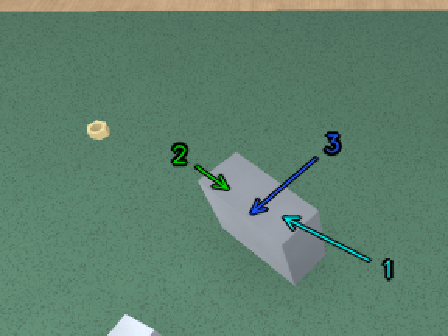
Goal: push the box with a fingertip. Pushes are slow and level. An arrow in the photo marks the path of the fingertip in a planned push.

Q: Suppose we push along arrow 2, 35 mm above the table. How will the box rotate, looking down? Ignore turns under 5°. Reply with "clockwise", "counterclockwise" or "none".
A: none
